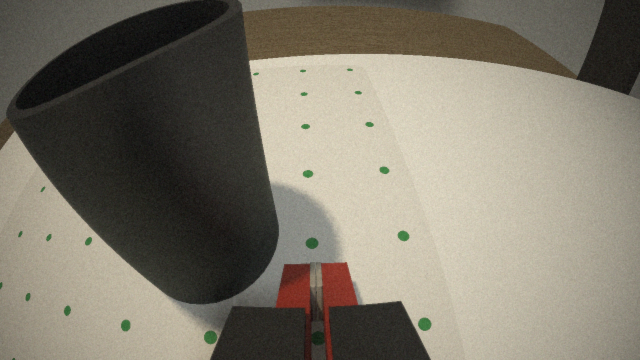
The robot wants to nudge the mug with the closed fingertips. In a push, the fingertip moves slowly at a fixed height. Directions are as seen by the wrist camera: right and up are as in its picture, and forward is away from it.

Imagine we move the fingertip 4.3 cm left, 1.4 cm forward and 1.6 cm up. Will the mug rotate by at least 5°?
No.

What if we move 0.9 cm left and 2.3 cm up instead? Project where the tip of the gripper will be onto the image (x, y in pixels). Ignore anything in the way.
(293, 222)

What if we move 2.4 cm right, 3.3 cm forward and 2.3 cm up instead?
(364, 213)
